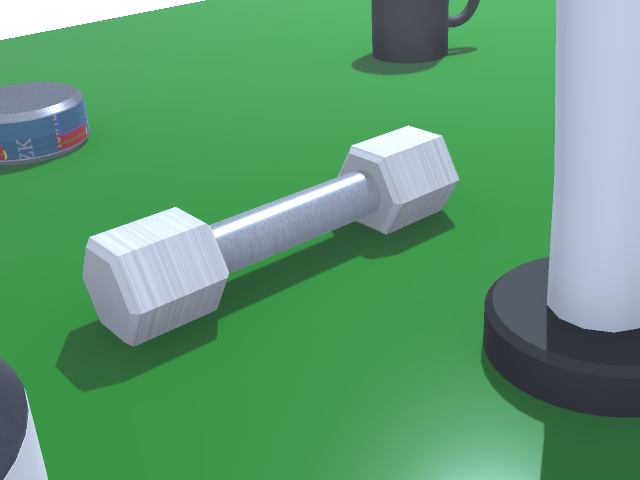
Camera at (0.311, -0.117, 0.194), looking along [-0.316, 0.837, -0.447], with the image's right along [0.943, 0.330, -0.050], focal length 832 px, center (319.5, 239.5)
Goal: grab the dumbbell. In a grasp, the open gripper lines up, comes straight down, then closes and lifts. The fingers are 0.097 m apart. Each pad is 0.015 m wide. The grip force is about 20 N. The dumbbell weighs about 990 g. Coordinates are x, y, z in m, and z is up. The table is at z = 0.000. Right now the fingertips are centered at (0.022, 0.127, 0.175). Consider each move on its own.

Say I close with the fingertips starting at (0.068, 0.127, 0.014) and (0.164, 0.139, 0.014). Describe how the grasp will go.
It slips out as the fingers close.

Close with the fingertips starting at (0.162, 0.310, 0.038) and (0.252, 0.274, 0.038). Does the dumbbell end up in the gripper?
No

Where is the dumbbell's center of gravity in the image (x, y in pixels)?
(288, 221)

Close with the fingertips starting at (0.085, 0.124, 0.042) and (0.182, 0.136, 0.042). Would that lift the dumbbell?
No

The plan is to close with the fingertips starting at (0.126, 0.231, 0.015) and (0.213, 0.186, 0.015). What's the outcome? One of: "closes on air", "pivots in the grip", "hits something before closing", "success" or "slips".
success

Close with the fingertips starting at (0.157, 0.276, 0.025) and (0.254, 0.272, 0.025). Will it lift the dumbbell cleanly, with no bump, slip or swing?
No.

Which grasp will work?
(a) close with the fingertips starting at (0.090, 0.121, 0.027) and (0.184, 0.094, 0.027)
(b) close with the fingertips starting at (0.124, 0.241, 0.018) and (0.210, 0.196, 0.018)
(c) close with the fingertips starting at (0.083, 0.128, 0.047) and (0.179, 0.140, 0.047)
(b)

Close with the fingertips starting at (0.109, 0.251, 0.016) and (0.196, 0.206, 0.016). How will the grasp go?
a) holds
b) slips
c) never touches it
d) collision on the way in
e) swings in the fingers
a

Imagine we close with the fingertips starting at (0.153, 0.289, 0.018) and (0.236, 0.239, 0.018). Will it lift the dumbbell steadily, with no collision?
No

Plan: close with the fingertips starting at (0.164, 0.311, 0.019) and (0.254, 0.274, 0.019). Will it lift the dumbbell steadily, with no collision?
No.
